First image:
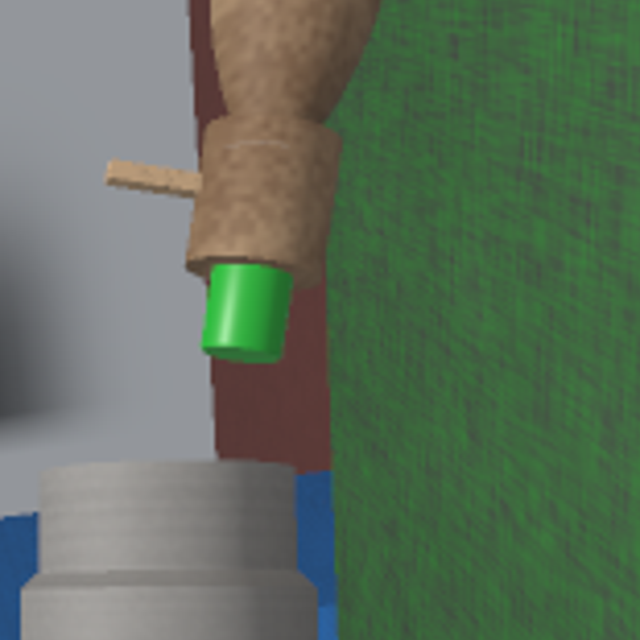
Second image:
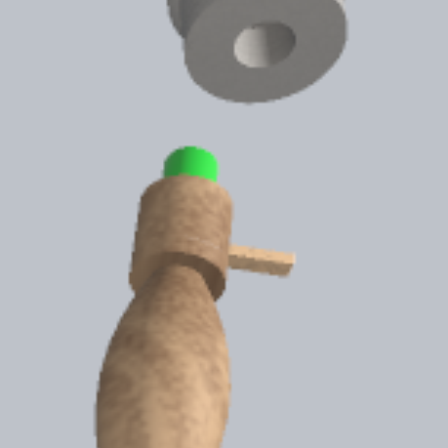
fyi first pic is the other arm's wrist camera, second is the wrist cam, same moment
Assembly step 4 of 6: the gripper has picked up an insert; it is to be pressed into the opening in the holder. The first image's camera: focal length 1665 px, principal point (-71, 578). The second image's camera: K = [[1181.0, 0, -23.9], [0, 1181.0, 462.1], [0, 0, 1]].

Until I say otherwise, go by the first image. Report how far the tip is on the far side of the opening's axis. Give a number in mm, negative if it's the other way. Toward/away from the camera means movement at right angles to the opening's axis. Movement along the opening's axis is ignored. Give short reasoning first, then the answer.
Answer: The first image: tip at (240, 355), opening at (166, 471)
The second image: tip at (191, 164), opening at (264, 45)
Let g be the gap along the axis, d the offset away from the first image's camera, and s the offset to the right in the first image
s ≈ 6.0 mm
In the first image it looks 9.6 mm out along the axis: 1.0 g - 0.09 d = 9.6
In the second image it looks 12.2 mm out along the axis: 0.7 g + 0.62 d - 0.35 s = 12.2
Solving: g = 10.6 mm, d = 11.1 mm
Answer: +11.1
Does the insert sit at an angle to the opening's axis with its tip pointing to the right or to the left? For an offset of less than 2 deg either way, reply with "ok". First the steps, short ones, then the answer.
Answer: Tip at (240, 355)
20 mm back along its center line: (276, 119)
If it were straight, that would be at (238, 116)
The difference has a component of 38.4 px to the right
At about 12.21 px/mm, that's 38.4 / 12.21 = 3.1 mm
Its tail end leans asin(3.1 / 20) = 9° that way, so its tip points to the left
Answer: left
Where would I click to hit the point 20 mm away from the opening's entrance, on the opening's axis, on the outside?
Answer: (163, 213)
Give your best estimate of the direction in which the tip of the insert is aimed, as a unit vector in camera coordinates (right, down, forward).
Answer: [-0.15, 0.99, -0.02]
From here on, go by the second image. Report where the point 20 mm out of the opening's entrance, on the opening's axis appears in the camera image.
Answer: (281, 171)
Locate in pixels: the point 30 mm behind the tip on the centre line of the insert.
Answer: (166, 363)
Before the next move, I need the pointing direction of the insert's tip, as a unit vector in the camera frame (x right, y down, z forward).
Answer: [0.18, -0.87, 0.46]
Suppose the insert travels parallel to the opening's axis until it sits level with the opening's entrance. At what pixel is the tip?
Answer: (185, 102)
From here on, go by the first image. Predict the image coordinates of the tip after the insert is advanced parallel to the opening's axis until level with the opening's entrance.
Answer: (241, 481)
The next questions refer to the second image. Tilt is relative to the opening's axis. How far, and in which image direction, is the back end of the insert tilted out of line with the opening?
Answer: 9° to the left
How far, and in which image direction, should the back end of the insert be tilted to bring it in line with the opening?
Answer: 9° to the right
